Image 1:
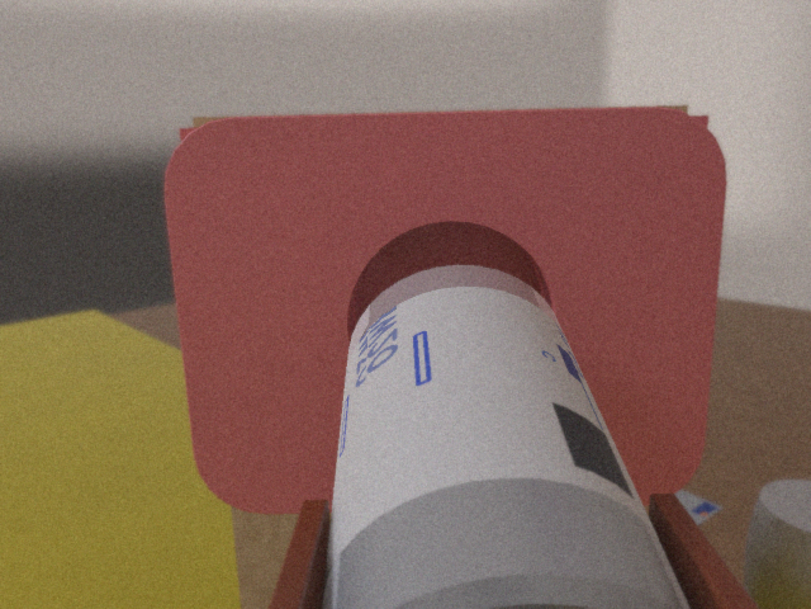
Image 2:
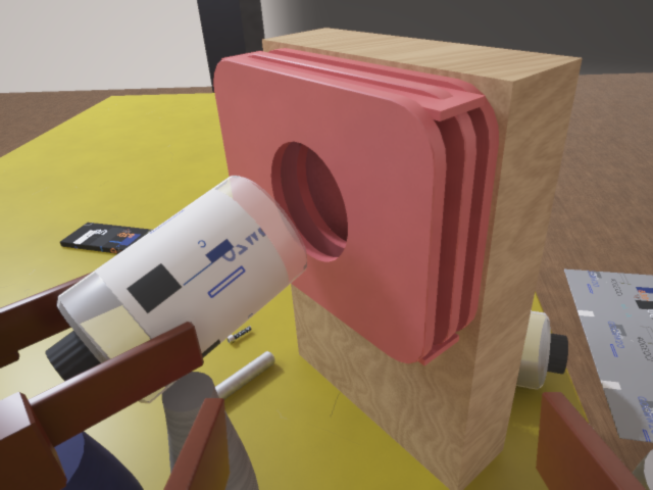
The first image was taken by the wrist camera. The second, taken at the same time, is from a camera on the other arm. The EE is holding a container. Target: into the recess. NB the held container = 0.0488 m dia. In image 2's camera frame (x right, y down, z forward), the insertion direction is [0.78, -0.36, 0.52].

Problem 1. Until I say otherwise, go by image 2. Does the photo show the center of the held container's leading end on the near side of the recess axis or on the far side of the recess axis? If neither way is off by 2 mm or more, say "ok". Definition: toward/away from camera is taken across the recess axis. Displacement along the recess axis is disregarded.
ok
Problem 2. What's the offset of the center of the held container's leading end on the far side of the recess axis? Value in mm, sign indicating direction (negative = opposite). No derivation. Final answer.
1
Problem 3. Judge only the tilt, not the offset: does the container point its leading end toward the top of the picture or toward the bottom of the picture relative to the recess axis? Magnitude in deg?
14° up
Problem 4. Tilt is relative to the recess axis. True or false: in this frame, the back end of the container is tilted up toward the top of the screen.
False
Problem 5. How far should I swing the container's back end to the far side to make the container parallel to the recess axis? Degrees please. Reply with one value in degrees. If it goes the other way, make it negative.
-7
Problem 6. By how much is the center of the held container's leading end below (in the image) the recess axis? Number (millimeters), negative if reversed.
2
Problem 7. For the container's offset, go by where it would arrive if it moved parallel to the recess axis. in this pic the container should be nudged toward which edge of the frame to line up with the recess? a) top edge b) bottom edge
a
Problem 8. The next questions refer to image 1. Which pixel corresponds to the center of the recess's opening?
x=451, y=325
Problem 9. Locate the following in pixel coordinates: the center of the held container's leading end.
x=455, y=357
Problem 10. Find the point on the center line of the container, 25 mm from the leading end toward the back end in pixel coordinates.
x=467, y=429
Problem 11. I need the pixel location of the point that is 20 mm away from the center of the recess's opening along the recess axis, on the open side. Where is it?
x=455, y=349
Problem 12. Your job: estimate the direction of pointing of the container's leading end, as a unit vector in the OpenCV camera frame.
[-0.04, -0.48, 0.88]
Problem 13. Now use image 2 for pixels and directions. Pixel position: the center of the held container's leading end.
x=269, y=223
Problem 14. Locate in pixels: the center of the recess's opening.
x=306, y=203
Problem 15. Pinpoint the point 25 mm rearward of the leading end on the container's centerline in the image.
x=221, y=260
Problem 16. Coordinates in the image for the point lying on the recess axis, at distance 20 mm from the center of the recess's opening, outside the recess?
x=267, y=219
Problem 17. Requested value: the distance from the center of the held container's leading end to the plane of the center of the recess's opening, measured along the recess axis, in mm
19
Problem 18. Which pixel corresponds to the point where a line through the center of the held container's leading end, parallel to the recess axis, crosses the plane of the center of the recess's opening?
x=306, y=207
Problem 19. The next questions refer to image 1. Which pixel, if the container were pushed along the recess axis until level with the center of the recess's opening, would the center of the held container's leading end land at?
x=451, y=333
